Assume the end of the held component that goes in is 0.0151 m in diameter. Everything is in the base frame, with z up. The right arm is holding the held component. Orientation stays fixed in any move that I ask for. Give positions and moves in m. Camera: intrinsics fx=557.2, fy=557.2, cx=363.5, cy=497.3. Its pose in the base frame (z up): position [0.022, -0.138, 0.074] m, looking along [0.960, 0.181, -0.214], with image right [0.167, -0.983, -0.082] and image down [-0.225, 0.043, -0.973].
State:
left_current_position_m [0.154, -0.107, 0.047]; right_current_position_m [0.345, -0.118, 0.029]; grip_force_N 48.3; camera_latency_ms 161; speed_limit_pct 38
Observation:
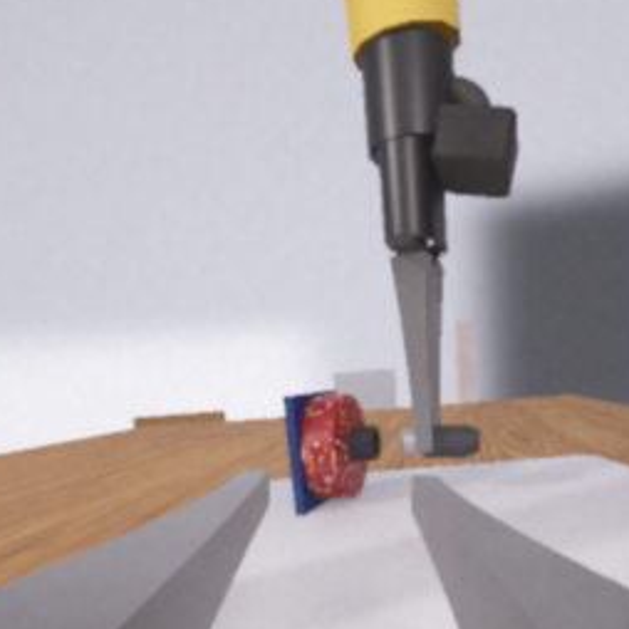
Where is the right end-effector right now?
[0.345, -0.118, 0.029]
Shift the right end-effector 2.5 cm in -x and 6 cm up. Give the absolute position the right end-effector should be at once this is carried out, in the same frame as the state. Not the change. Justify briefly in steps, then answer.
Now at [0.345, -0.118, 0.029]
Move by [-0.025, 0.000, 0.060]
x: 0.345 - 0.025 = 0.320
y: -0.118 + 0.000 = -0.118
z: 0.029 + 0.060 = 0.089
Answer: [0.320, -0.118, 0.089]
